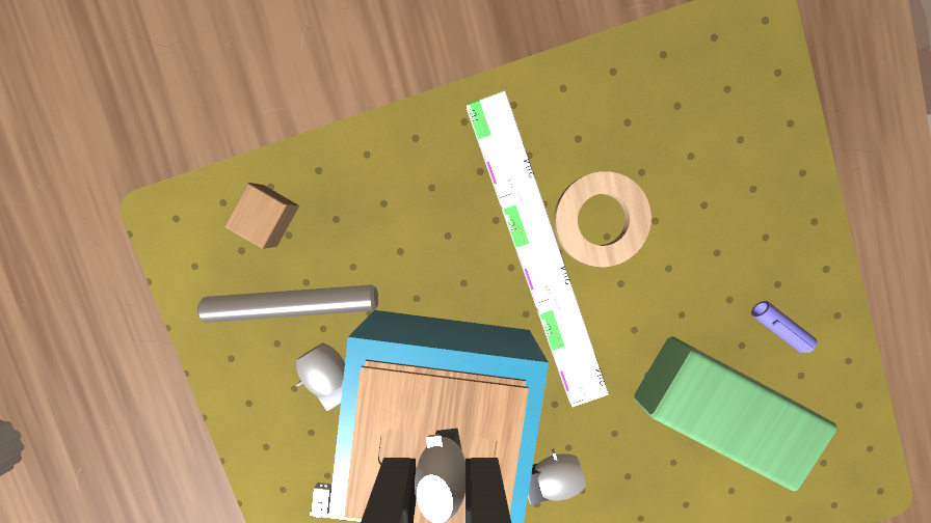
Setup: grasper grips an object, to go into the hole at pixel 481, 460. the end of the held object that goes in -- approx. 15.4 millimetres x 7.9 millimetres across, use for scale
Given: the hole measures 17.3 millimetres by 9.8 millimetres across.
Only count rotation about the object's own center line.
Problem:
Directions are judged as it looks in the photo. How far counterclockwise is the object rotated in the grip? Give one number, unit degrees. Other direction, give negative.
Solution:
10
